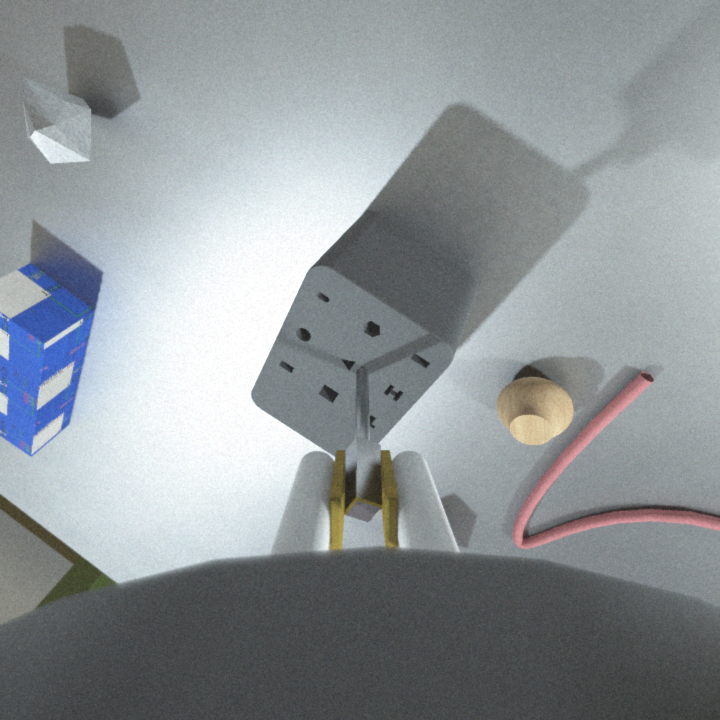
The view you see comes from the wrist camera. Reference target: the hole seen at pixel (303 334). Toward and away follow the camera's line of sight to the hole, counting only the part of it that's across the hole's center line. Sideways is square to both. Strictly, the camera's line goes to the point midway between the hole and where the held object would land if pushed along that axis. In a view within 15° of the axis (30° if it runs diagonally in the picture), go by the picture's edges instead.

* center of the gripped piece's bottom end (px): (362, 373)
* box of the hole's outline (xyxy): [296, 327, 310, 341]
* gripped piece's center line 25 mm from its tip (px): (362, 425)
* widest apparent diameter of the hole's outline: 16 px
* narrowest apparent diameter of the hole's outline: 12 px
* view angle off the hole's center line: 44.1 degrees
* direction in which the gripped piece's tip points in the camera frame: [0.00, -0.59, 0.81]
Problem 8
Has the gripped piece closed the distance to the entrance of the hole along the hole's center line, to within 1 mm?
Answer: yes
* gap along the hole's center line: 0.9 mm
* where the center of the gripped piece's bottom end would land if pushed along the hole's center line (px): (363, 371)
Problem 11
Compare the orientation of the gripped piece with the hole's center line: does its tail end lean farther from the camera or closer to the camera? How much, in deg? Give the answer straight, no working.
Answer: 12.0 degrees closer
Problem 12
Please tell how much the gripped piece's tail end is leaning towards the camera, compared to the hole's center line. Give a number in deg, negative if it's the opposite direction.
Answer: +12.0
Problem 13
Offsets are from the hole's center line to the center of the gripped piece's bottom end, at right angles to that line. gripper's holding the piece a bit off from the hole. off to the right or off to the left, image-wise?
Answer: to the right
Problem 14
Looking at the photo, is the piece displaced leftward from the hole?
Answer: No
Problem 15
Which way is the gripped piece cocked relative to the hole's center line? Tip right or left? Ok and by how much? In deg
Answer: 16.8 degrees left
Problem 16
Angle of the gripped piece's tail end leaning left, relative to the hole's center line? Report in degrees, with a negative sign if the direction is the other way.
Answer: -16.8
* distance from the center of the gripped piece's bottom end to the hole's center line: 23.5 mm
